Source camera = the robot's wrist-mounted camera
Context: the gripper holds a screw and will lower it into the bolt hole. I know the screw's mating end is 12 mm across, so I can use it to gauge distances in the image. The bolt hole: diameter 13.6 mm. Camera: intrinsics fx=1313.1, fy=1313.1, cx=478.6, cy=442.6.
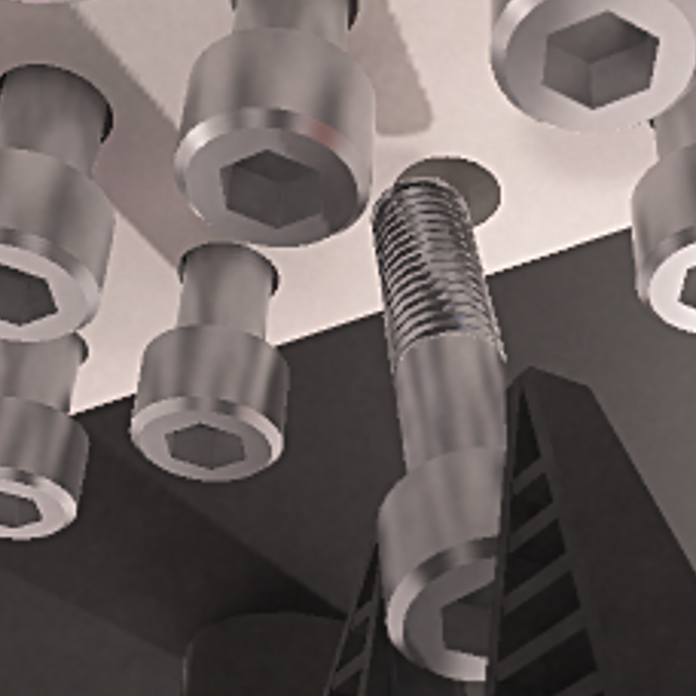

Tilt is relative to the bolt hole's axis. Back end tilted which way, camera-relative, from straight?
Toward the camera.
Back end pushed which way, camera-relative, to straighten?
Away from the camera.
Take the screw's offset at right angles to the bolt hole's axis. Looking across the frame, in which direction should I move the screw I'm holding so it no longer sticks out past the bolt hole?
To the right.
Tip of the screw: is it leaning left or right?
Left.
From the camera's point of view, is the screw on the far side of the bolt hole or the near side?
The near side
